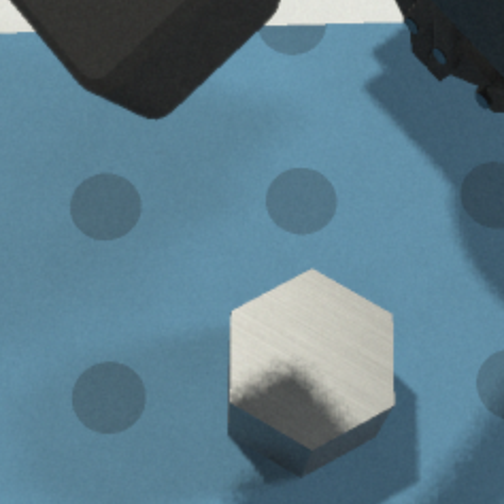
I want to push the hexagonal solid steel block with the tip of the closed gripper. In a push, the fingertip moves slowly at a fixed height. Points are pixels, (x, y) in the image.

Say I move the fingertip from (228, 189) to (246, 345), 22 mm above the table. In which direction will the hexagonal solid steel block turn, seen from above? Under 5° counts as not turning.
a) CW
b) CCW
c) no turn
b

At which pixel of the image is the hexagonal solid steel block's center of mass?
(306, 376)

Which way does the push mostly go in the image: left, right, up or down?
down
